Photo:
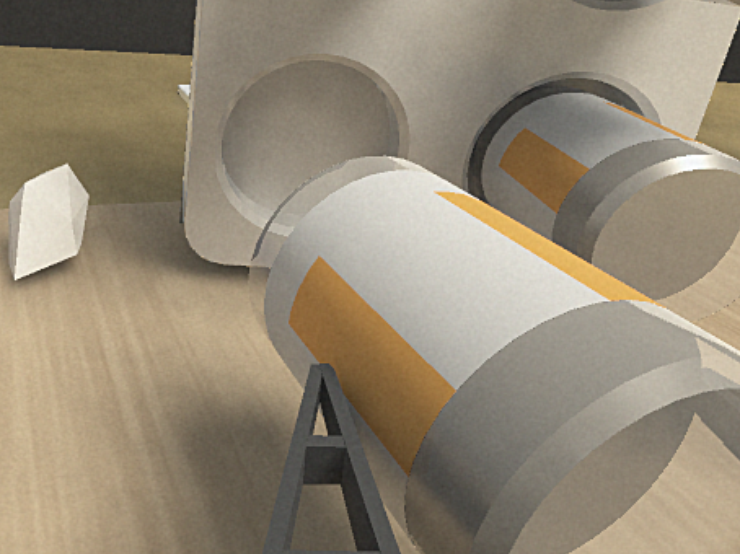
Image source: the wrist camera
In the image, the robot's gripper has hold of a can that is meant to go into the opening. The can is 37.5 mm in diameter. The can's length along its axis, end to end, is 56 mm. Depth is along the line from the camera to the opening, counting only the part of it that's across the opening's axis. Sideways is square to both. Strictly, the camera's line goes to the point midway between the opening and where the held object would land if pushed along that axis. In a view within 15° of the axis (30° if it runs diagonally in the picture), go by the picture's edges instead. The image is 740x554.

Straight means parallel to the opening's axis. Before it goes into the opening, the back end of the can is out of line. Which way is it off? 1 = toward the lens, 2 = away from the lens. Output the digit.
2
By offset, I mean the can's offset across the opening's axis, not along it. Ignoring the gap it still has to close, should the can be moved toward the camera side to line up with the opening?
No
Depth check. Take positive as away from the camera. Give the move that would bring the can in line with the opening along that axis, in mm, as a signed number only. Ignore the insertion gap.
+4
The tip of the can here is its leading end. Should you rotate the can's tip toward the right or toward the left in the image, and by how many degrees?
Toward the right, 14.5°
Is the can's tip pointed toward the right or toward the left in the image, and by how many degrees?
Toward the left, 14.5°
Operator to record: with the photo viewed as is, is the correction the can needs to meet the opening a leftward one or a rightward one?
Rightward
